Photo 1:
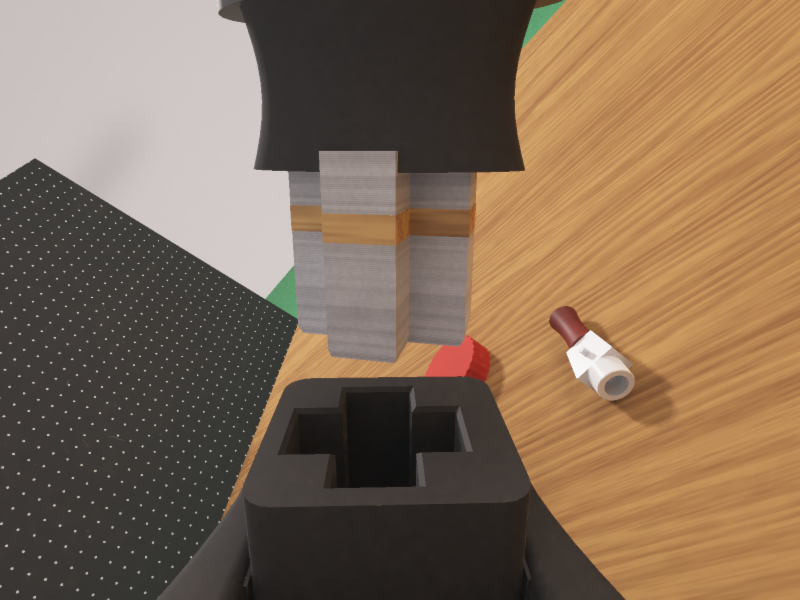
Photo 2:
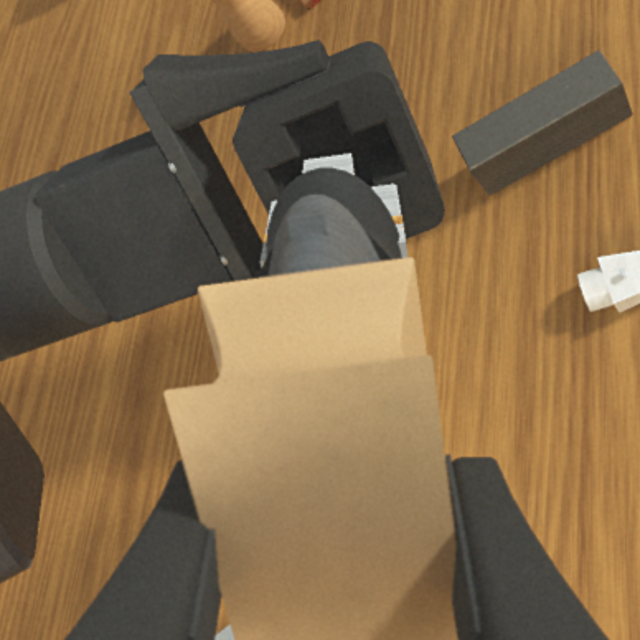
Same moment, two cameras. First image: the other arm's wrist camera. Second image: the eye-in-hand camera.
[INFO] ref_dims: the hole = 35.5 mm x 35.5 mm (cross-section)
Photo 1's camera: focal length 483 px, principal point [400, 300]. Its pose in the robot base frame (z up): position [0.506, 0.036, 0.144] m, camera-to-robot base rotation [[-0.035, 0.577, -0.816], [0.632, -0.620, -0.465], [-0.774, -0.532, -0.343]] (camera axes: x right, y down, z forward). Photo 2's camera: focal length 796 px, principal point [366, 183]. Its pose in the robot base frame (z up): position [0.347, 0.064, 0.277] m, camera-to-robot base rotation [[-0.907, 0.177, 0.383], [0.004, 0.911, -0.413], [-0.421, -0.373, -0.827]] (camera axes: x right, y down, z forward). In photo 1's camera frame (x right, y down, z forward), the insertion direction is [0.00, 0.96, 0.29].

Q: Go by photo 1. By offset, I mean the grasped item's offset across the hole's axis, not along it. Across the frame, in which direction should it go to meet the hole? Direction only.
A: left
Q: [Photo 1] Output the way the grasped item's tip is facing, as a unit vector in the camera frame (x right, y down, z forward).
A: [0.00, 0.96, 0.29]
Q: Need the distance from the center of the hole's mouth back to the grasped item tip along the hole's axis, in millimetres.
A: 22.2
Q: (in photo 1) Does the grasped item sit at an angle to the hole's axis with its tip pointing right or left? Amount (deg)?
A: 0°
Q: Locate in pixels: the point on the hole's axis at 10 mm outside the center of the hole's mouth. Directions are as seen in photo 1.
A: [375, 384]
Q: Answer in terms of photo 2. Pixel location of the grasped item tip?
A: [337, 211]
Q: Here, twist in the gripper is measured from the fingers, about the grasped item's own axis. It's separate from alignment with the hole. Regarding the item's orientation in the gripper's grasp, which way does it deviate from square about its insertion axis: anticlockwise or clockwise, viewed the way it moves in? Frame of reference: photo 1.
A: Anticlockwise
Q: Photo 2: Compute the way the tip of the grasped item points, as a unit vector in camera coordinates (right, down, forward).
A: [-0.03, -0.38, 0.92]
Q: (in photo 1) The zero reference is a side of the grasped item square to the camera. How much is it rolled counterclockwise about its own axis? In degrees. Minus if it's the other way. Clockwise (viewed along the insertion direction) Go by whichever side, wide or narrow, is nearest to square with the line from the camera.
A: -15
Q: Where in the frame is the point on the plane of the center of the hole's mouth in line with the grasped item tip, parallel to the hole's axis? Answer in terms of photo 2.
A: [337, 178]
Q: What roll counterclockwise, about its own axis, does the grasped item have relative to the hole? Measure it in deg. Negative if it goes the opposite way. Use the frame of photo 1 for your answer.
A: -15
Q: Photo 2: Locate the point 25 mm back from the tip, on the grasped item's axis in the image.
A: [337, 257]
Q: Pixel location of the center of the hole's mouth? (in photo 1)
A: [376, 428]
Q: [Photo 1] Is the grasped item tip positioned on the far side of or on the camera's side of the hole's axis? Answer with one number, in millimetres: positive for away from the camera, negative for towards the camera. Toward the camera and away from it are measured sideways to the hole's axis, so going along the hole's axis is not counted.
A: -0.7
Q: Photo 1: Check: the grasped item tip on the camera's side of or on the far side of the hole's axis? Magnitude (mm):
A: 0.7 mm to the camera's side
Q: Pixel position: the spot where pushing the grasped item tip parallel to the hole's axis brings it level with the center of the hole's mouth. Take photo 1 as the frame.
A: [387, 429]
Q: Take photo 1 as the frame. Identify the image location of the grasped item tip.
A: [386, 329]
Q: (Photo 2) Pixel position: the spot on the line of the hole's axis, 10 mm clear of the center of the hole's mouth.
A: [336, 185]
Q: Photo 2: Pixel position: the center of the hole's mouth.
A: [336, 171]
